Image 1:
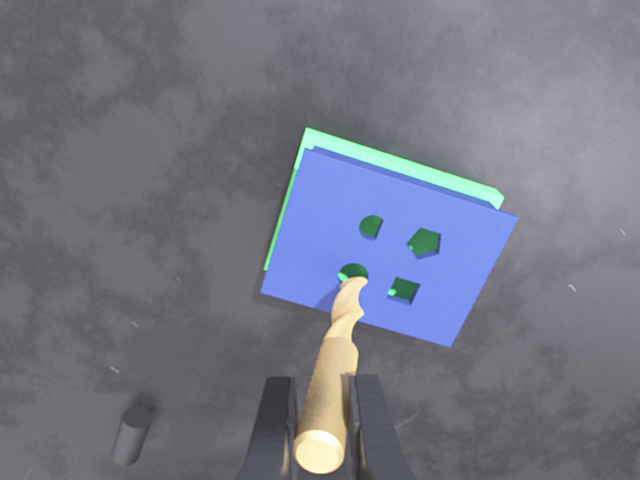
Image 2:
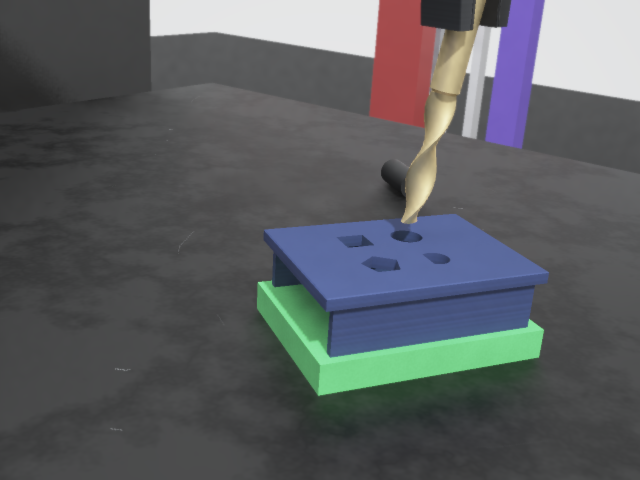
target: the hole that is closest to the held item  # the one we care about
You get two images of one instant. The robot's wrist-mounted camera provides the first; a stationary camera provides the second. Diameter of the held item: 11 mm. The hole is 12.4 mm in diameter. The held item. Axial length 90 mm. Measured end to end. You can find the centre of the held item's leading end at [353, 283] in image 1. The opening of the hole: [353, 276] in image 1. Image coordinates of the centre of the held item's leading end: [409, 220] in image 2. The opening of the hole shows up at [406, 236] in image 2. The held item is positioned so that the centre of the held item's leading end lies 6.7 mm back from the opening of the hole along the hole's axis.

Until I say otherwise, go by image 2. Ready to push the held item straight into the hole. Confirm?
Not yet. Tilt the held item's tail end 9° left, pivoting on its leading end. Then slide it straight in.
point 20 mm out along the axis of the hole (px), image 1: [355, 302]
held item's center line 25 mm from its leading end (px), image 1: [347, 312]
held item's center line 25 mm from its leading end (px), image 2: [426, 158]
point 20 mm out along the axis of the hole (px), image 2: [411, 186]
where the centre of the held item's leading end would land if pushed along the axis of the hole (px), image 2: [407, 236]
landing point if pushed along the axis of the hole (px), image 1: [353, 275]
